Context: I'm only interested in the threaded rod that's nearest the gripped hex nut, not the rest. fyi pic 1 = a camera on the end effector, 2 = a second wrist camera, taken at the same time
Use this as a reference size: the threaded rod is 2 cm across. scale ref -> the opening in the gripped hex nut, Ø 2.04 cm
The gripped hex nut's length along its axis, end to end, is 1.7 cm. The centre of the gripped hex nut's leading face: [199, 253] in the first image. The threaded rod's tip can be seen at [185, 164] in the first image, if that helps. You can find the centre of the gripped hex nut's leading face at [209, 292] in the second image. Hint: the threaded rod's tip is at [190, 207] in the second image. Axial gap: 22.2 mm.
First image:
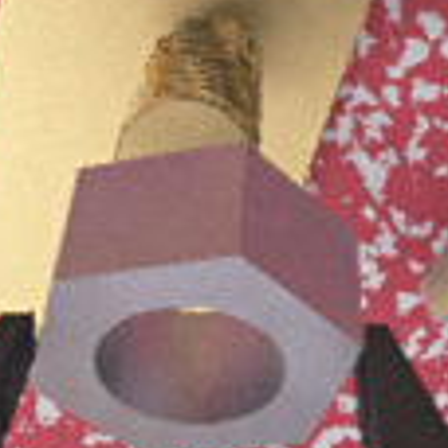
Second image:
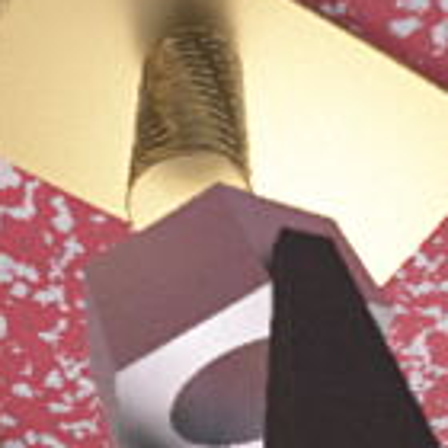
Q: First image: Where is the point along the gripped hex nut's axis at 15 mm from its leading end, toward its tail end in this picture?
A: [190, 355]

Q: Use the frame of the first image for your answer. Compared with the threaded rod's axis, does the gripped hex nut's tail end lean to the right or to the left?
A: Right

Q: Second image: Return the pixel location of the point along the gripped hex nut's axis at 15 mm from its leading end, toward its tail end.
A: [249, 381]

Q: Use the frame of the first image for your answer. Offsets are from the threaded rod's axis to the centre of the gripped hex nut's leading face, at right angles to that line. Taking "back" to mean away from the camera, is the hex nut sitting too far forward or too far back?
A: too far back

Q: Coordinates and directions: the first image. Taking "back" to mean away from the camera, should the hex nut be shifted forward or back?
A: forward

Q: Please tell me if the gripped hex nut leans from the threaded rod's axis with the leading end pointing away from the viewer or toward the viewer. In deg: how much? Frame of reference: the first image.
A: Toward, 18°

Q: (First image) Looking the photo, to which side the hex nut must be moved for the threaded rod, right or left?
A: Left

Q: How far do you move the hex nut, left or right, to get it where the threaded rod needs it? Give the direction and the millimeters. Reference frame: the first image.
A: 3.7 mm left

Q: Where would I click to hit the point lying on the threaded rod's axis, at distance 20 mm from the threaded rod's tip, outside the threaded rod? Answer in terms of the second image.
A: [188, 297]

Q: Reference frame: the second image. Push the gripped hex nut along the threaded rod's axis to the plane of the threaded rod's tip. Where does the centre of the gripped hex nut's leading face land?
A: [208, 191]

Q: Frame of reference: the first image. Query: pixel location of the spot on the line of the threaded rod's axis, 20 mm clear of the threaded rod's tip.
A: [171, 230]

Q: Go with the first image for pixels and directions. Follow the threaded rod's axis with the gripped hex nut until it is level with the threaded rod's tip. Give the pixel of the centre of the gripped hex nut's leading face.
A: [210, 177]

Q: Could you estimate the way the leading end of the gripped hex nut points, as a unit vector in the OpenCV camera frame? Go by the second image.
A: [-0.27, -0.52, 0.81]

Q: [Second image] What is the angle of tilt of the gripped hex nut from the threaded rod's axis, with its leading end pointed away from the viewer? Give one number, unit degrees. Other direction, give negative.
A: -5
